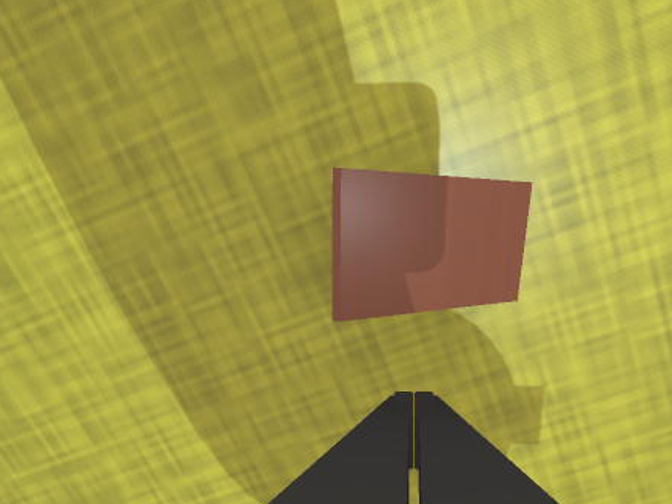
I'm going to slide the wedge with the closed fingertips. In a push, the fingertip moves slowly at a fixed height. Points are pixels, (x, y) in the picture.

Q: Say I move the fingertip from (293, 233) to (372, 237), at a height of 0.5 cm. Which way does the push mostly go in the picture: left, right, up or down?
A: right

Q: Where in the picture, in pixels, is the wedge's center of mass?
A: (413, 241)

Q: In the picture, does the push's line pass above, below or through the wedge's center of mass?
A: Through it

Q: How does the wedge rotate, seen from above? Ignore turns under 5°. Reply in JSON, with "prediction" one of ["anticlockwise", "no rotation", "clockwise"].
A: {"prediction": "no rotation"}
